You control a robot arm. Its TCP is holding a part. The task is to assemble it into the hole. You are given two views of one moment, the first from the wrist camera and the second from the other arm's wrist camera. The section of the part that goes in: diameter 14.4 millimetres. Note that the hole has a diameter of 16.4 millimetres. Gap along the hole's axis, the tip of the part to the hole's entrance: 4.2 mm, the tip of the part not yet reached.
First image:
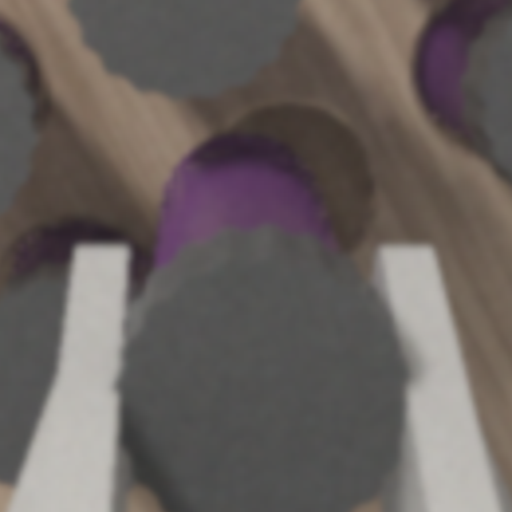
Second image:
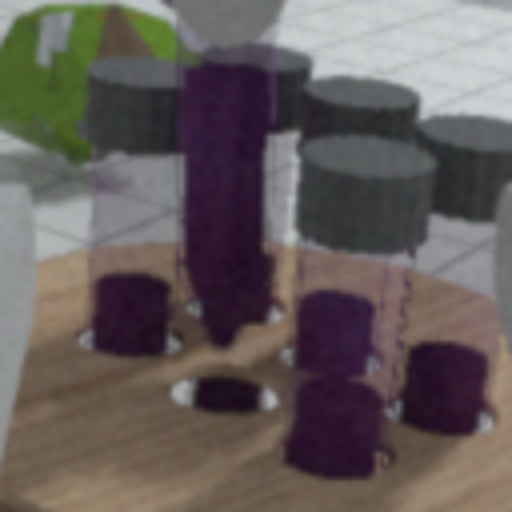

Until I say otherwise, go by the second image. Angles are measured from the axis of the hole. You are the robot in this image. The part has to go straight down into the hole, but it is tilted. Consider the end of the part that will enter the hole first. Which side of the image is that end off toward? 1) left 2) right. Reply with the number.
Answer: 2

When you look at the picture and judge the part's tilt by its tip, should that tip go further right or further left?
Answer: The tip should go further left.

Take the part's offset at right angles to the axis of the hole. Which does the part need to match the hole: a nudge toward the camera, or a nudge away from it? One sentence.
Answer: It needs a nudge toward the camera.

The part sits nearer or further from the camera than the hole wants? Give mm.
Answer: Further, 5.0 mm.
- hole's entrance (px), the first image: (289, 189)
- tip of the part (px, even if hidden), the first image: (238, 189)
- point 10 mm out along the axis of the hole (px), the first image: (297, 200)
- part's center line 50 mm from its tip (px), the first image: (251, 301)
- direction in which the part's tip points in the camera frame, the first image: [0.00, -0.23, 0.97]
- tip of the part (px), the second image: (222, 349)
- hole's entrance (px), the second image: (225, 388)
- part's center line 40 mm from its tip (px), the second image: (225, 97)
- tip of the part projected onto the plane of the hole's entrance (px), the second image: (220, 373)
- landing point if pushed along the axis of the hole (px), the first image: (236, 184)
